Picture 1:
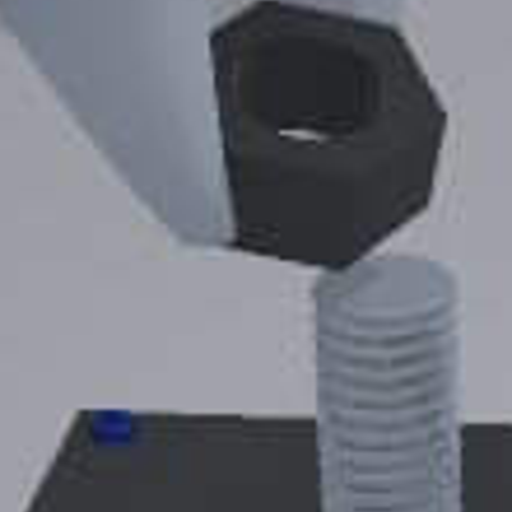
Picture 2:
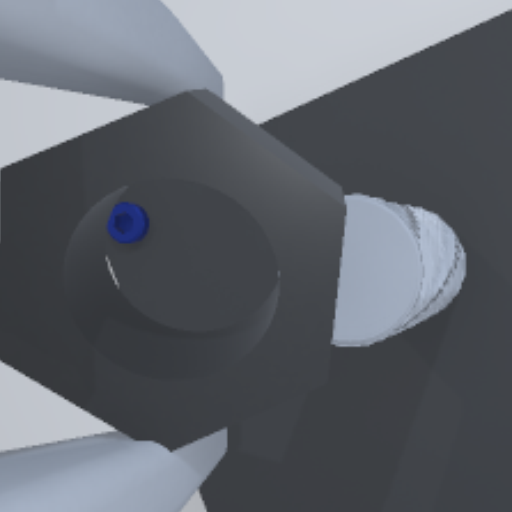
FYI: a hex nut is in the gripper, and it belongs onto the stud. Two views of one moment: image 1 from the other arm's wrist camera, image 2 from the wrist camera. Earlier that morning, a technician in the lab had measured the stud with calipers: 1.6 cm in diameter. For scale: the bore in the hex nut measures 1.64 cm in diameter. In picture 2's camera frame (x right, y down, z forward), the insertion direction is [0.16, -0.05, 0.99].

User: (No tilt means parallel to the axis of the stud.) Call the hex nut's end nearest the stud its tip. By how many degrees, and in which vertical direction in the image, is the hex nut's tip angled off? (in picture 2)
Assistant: 12° up
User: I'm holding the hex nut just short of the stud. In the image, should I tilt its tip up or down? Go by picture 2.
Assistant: Down
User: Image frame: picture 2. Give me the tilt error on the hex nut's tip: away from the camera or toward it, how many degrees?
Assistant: Away from the camera, 18°
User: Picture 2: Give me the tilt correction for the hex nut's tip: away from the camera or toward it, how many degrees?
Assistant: Toward the camera, 18°
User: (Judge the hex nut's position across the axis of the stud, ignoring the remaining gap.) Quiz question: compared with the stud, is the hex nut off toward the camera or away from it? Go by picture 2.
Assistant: Away from it
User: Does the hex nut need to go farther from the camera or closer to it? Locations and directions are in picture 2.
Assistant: Closer to the camera, by 12.2 mm.
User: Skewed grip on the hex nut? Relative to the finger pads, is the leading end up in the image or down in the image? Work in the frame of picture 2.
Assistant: up
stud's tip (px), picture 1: (384, 282)
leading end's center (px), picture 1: (294, 180)
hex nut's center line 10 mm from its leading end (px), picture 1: (305, 111)
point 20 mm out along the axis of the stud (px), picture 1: (378, 109)
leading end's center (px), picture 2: (196, 248)
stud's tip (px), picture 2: (348, 270)
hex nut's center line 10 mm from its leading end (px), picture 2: (180, 272)
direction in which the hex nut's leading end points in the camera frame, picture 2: [-0.15, -0.24, 0.96]
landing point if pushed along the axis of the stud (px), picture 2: (234, 248)
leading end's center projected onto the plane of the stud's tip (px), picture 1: (298, 252)
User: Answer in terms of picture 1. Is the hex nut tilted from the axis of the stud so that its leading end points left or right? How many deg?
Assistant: left, 9 deg
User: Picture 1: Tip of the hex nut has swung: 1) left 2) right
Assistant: 1
